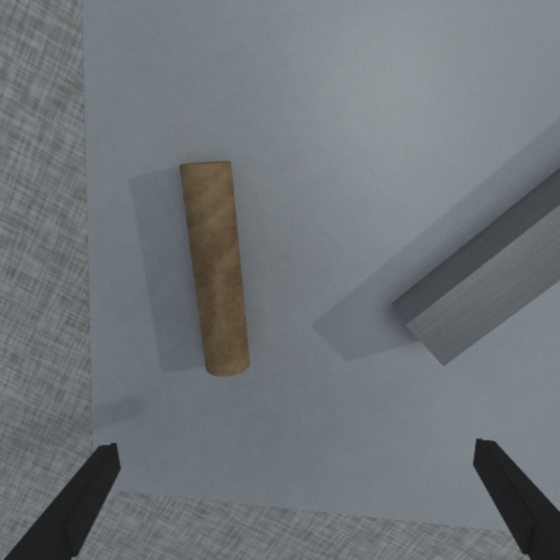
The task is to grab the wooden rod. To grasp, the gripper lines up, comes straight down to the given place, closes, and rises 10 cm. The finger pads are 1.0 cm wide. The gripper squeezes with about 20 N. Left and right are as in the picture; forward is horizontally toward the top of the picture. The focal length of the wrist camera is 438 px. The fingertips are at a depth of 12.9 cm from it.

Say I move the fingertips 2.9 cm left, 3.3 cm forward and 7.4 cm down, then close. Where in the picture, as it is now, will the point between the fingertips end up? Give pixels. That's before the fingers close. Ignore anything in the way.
(226, 271)

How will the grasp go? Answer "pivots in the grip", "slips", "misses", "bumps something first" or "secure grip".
secure grip

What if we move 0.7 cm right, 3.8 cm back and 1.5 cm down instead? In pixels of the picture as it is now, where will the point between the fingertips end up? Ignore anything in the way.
(312, 512)

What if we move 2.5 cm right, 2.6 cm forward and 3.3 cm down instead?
(365, 326)
